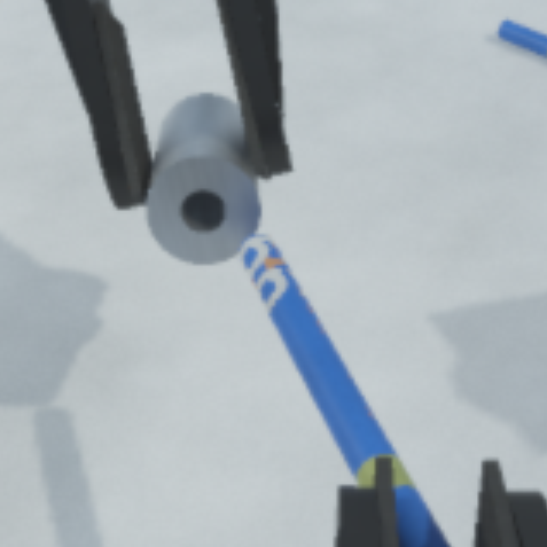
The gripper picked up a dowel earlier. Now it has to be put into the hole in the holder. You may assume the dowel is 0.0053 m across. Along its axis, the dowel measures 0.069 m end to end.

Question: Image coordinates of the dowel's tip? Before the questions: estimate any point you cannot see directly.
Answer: [256, 248]
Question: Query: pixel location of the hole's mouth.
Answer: [203, 211]
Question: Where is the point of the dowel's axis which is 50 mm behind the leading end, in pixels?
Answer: [393, 498]
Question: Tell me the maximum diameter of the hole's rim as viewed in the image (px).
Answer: 45 px
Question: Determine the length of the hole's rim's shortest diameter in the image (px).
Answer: 42 px
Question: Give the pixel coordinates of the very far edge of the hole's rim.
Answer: [203, 232]
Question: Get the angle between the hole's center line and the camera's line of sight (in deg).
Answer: 20 degrees
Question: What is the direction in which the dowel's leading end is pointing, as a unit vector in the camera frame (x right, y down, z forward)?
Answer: [-0.32, -0.46, 0.83]
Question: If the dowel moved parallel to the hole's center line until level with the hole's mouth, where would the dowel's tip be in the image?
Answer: [255, 236]
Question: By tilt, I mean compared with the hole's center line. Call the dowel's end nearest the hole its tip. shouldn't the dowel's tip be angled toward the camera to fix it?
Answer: no
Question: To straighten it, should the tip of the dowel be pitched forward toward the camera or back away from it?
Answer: The tip should be pitched back away from the camera.
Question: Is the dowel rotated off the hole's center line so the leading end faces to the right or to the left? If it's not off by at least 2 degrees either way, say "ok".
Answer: left
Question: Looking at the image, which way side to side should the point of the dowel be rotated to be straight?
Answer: Right
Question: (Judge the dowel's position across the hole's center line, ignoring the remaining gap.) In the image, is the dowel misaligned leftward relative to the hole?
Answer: No
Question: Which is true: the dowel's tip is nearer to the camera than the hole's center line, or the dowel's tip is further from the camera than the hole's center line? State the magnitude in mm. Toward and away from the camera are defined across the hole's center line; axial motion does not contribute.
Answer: further, 3.8 mm
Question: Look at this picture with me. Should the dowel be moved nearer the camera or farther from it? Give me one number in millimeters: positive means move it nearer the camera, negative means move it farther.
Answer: +3.8 mm
